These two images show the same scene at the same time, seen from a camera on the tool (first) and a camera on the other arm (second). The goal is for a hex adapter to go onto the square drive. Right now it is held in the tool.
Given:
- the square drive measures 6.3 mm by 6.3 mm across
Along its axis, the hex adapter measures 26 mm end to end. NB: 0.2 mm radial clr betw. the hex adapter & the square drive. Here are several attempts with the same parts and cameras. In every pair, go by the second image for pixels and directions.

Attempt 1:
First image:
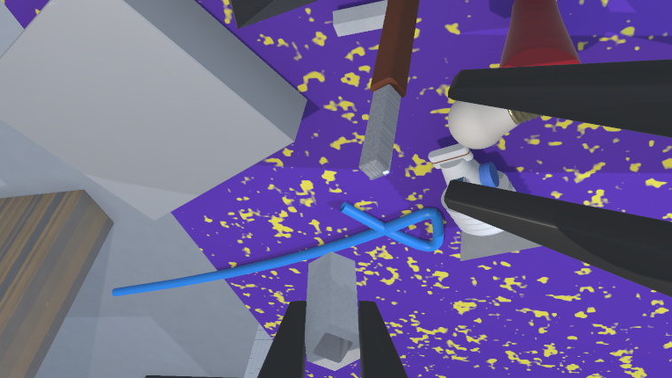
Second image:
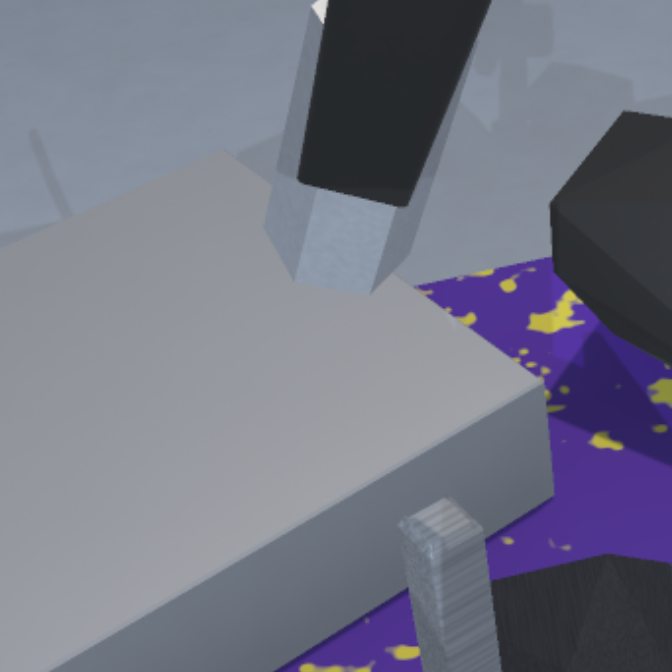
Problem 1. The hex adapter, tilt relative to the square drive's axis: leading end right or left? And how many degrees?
Left, 17 deg
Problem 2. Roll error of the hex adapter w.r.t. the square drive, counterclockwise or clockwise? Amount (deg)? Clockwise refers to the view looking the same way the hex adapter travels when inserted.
Counterclockwise, 26 deg
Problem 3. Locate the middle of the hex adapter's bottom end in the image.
(336,243)
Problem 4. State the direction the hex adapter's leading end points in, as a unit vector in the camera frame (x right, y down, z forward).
[-0.24, 0.64, 0.73]

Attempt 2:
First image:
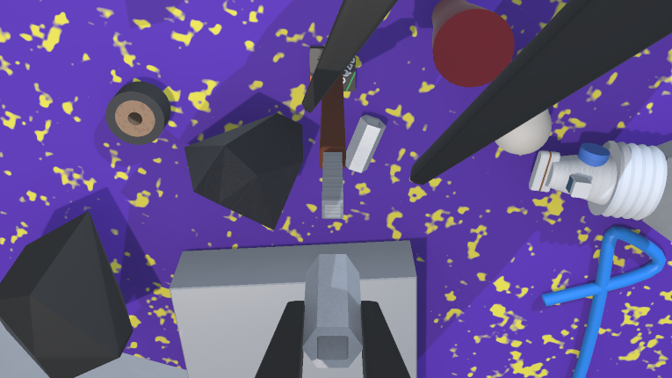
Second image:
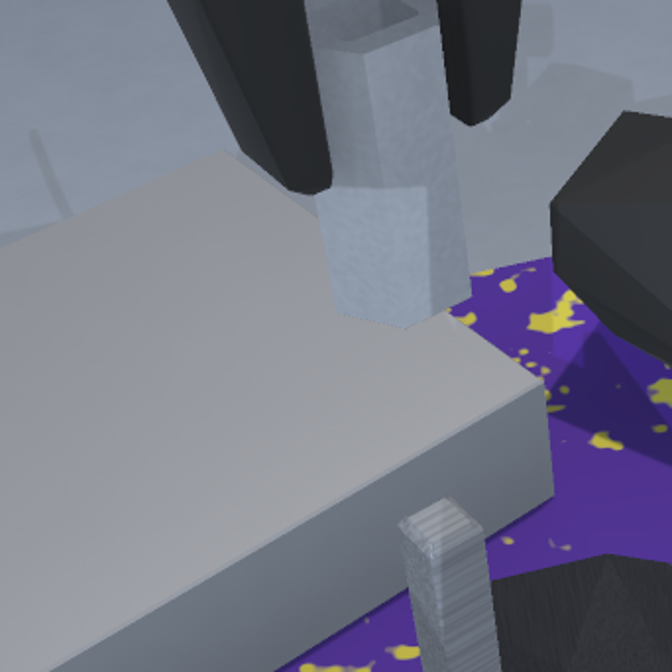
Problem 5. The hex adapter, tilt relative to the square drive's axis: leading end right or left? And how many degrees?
0 deg
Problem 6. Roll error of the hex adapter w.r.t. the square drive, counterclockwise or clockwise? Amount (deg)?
0 deg
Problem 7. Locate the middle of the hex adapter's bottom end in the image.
(403,284)
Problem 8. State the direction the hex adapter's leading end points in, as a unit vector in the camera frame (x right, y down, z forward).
[0.09, 0.79, 0.60]

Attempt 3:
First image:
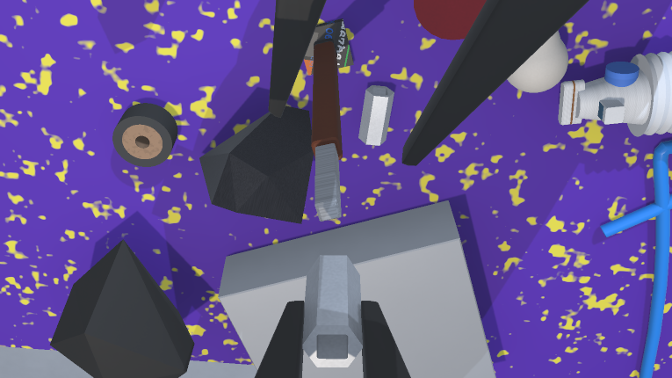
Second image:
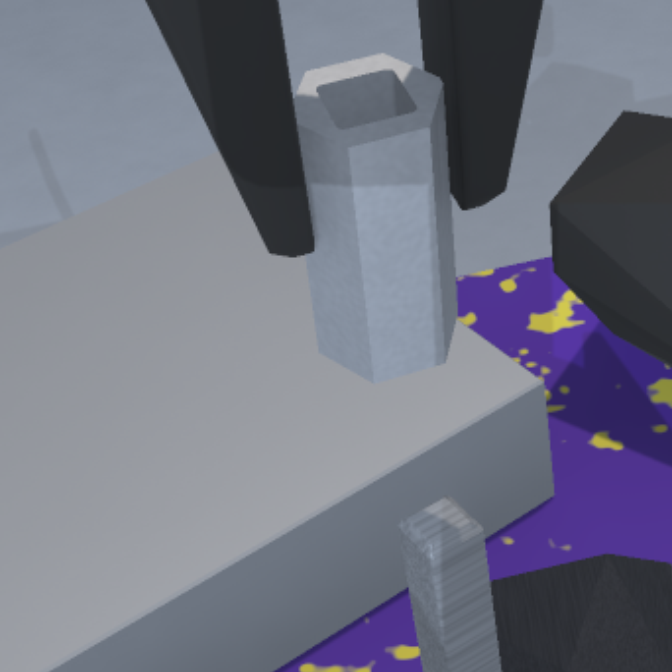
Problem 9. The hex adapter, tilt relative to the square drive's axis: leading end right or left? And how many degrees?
Left, 3 deg
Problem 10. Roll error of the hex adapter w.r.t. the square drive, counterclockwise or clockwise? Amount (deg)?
Clockwise, 14 deg
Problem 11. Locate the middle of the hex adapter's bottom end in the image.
(389,335)
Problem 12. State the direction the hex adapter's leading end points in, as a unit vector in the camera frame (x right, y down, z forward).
[0.04, 0.75, 0.67]
